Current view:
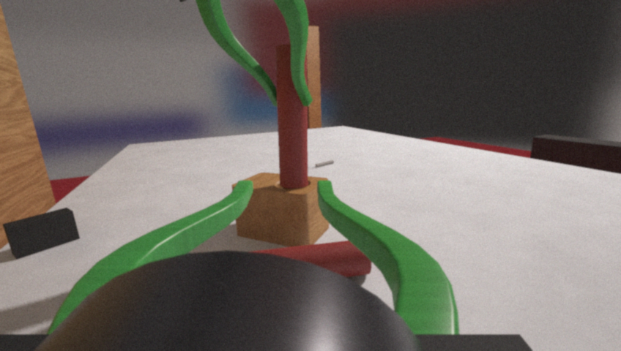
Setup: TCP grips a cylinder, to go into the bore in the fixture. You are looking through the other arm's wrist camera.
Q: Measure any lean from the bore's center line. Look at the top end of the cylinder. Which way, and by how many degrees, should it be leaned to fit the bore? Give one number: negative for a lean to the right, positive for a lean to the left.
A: +2°

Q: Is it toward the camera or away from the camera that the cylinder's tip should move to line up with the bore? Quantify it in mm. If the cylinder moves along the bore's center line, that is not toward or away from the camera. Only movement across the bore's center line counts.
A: Unclear from this view: somewhere between 4.0 mm away and 19.0 mm away. I'd look again from closer, or from another side.
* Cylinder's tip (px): (293, 184)
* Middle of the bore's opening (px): (292, 183)
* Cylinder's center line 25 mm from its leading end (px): (293, 158)
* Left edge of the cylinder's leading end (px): (279, 185)
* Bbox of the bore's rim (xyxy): [276, 178, 309, 188]
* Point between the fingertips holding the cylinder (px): (293, 104)
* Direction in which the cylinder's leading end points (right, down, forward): [0.01, 0.97, 0.22]
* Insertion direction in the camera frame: [0.04, 0.96, 0.27]
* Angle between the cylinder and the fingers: 37°

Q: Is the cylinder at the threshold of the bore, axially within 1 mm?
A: Yes
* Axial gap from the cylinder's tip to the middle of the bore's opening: 0.8 mm
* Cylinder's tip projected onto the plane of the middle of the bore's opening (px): (294, 185)
